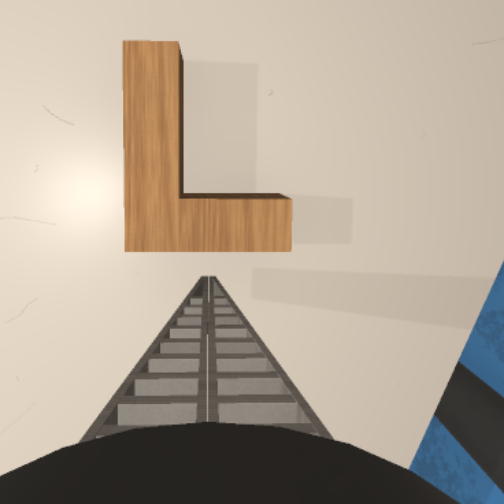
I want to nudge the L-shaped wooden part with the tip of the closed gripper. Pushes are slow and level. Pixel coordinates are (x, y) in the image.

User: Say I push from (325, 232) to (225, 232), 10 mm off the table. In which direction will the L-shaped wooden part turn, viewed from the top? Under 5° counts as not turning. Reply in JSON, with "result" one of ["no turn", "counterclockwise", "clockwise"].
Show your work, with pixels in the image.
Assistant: In the image, it goes mostly left.
The center of mass is at (183, 175).
The push's line passes below the center of mass.
Pushing left, below the center of mass, turns it clockwise.
Answer: {"result": "clockwise"}
